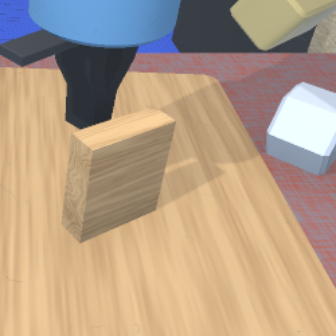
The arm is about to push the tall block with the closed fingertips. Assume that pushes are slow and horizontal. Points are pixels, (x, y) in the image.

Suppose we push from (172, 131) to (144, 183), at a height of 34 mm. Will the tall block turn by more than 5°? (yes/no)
yes

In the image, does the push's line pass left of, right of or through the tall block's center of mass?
Right of it

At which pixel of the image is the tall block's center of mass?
(116, 174)
